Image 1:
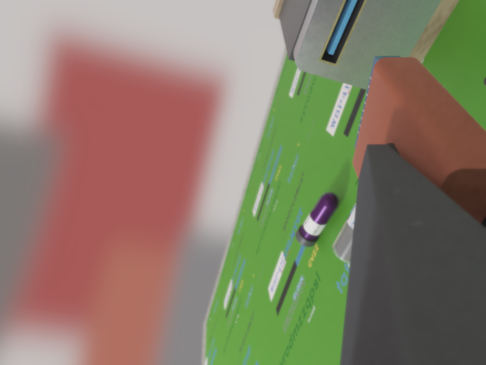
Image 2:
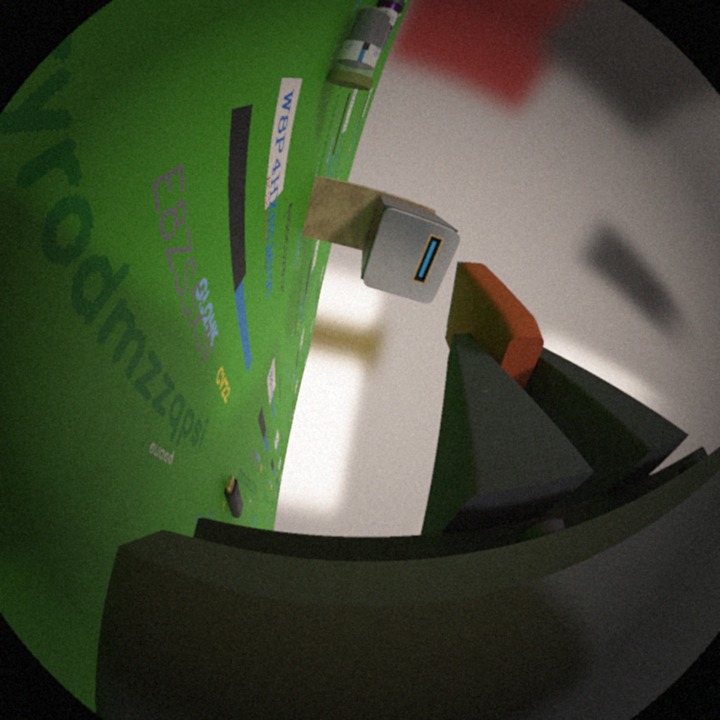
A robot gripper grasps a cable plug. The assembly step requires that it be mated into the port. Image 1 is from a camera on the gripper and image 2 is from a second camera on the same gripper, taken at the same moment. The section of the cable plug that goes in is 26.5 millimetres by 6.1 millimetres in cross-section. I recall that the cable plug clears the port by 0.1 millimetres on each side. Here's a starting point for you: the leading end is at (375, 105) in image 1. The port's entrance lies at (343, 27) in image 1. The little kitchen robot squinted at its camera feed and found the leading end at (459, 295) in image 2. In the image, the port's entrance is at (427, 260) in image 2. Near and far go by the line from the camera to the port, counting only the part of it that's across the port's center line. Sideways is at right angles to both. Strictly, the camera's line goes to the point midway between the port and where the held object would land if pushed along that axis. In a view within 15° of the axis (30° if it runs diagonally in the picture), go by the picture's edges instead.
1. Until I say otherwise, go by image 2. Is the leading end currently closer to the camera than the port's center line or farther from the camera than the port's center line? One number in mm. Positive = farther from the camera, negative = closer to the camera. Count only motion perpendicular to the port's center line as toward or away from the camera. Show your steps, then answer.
Image 2: leading end at (459, 295), port at (427, 260)
Image 1: leading end at (375, 105), port at (343, 27)
Let g be the gap along the axis, d the offset away from image 2's camera, and s the offset to the right in image 2
s ≈ 3.6 mm
In image 2 it looks 16.9 mm out along the axis: 0.37 g + 0.93 d - 0.03 s = 16.9
In image 1 it looks 21.2 mm out along the axis: 0.36 g - 0.93 d - 0.06 s = 21.2
Solving: g = 52.6 mm, d = -2.7 mm
=> -2.7
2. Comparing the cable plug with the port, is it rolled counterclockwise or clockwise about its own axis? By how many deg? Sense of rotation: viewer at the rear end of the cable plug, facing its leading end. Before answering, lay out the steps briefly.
Across its leading end, its midline runs from (451, 295) to (467, 296)
Matched to the port, that would run from (452, 293) to (466, 298)
So it's rolled about 16° counterclockwise
=> Counterclockwise, 16°
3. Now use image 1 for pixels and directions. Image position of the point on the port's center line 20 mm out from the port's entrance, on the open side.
(355, 46)
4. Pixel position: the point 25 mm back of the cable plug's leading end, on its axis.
(406, 159)
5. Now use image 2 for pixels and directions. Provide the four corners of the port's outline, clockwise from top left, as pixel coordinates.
(431, 235), (442, 239), (423, 283), (413, 279)
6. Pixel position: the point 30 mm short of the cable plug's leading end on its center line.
(488, 344)
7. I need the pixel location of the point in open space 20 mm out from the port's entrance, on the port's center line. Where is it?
(435, 273)
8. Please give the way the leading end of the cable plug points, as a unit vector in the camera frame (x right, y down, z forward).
[0.00, -0.64, 0.77]
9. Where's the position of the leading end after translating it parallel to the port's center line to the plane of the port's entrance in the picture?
(430, 252)
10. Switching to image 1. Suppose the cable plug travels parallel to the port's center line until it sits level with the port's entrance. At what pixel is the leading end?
(337, 39)
